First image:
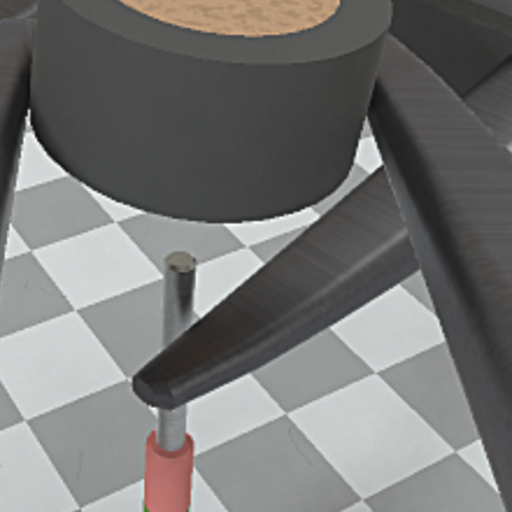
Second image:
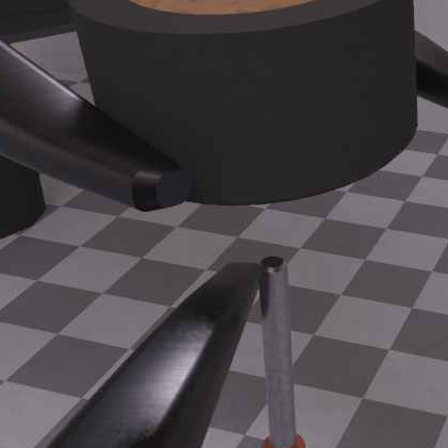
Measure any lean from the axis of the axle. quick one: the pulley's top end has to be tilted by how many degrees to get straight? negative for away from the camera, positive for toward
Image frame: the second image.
-3.2°

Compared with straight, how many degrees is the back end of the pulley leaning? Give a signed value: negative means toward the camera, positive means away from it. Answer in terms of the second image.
-3.2°

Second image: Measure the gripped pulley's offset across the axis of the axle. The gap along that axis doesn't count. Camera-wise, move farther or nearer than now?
Farther

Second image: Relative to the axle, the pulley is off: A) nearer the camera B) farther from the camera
A

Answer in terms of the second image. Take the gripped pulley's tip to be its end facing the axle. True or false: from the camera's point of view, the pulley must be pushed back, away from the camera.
True

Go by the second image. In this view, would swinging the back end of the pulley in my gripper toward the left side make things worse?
Yes

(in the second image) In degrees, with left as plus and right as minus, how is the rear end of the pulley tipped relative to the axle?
+4.3°

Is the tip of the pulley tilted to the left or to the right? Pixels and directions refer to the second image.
The tip is tilted to the right.
